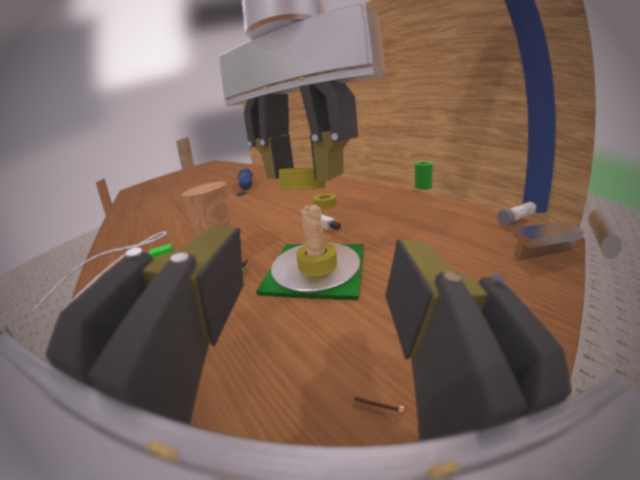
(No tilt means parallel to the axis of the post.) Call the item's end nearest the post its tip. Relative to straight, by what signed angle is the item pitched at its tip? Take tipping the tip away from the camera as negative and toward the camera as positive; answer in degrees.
+8°

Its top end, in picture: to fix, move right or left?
left

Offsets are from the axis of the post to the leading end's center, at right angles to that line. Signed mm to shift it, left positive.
-4 mm

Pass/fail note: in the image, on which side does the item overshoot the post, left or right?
Left
